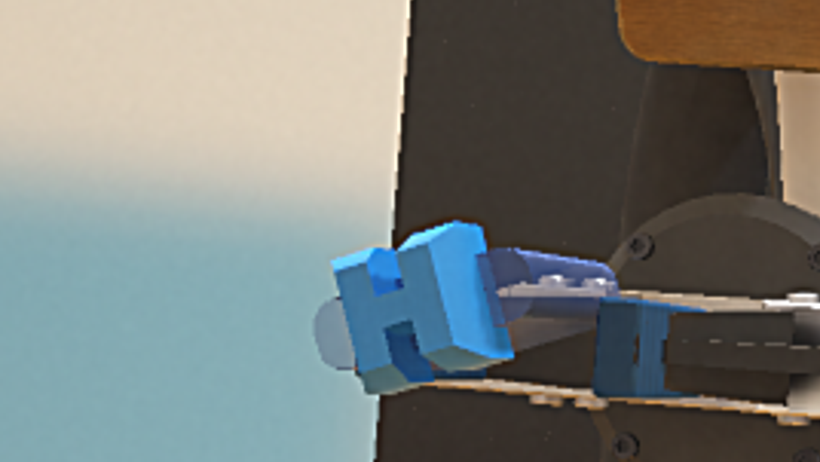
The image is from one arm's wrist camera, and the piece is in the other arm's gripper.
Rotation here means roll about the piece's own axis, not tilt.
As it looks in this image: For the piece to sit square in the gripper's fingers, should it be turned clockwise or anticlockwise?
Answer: clockwise
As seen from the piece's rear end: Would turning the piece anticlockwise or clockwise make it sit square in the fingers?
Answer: anticlockwise
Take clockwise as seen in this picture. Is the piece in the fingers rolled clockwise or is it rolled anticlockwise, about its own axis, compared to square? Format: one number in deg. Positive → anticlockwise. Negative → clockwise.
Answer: 20
